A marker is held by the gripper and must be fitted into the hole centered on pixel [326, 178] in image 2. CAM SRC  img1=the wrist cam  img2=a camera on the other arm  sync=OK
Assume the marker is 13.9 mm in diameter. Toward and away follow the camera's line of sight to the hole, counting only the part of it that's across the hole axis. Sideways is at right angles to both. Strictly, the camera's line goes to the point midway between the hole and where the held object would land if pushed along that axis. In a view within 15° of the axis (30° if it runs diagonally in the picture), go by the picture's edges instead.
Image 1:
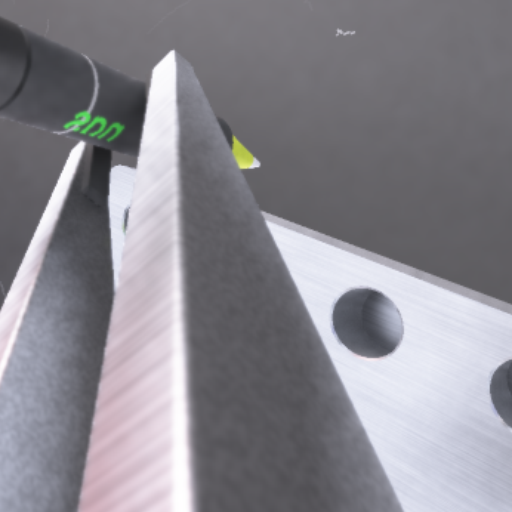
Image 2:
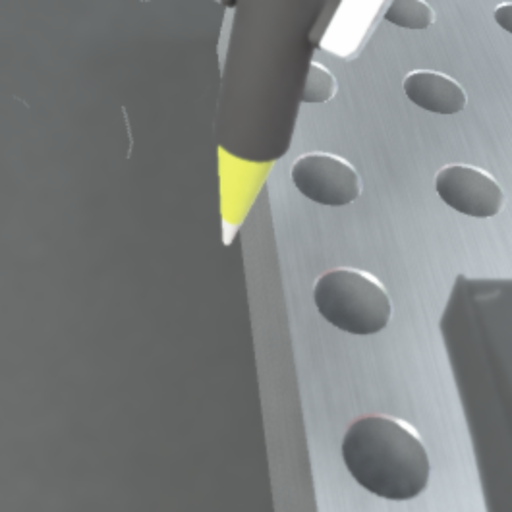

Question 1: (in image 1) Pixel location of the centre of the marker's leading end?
(257,164)

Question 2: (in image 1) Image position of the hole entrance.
(365,322)

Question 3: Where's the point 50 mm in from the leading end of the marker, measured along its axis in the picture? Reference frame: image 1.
(150,124)

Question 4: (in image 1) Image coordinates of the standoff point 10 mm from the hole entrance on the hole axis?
(350,324)

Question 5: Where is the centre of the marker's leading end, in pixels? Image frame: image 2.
(227,241)

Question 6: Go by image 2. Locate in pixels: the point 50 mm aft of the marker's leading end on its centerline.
(273,37)

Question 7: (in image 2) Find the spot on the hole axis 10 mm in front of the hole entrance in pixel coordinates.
(337,146)

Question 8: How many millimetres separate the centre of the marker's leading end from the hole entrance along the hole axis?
12 mm

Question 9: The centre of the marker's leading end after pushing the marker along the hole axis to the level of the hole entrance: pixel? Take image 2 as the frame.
(216,281)

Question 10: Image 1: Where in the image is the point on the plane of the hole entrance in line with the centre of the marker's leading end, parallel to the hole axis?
(277,170)

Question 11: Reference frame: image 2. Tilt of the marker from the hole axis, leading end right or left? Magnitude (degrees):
right, 1.6 degrees

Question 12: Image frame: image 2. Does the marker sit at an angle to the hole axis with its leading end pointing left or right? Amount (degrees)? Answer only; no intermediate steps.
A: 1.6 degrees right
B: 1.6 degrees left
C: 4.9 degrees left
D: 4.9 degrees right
A

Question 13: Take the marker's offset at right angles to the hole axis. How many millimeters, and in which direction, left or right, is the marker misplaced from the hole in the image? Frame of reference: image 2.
15 mm, left

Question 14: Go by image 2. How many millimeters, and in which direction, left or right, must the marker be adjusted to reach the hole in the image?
15 mm, right

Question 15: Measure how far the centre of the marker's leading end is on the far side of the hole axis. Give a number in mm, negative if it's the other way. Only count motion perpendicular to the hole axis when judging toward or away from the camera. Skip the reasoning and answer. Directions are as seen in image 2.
-38

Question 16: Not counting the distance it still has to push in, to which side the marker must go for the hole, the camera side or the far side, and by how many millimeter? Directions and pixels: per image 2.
To the far side, 38 mm.
